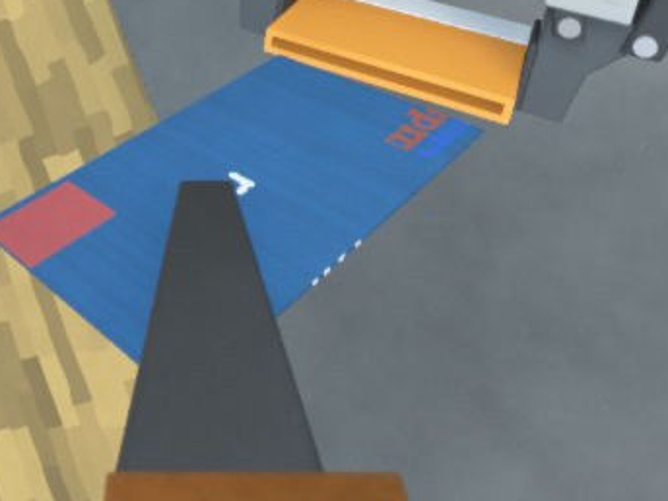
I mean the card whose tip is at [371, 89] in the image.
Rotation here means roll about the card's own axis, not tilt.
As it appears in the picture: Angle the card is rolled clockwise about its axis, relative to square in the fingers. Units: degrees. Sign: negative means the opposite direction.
2
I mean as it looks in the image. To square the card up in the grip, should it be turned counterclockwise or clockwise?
Counterclockwise
